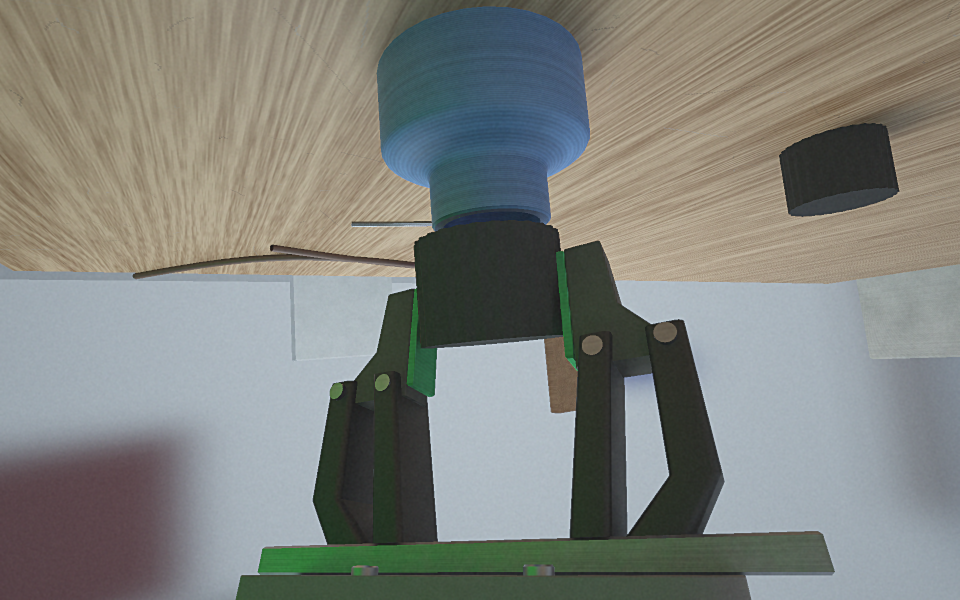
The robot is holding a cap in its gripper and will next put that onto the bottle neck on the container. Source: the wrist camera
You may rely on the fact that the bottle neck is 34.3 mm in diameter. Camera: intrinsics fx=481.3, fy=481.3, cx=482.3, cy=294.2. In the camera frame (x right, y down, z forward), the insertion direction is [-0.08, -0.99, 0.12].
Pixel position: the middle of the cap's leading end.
(486, 241)

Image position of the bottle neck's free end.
(491, 226)

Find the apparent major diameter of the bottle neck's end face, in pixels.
114

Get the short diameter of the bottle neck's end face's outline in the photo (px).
30

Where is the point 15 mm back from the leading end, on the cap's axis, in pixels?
(491, 295)

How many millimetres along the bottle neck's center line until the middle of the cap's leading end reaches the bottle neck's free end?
6 mm

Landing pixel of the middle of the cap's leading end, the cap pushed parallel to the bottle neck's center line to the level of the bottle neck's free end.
(484, 221)

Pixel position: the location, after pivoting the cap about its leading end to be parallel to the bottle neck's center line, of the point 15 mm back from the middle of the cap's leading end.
(490, 295)

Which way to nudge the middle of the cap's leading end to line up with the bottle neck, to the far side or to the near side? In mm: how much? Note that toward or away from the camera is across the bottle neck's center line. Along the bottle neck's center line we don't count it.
6 mm to the far side

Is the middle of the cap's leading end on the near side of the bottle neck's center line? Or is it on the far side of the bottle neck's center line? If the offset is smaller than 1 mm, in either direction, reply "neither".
near side

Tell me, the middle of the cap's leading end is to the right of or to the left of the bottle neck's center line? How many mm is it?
2 mm left
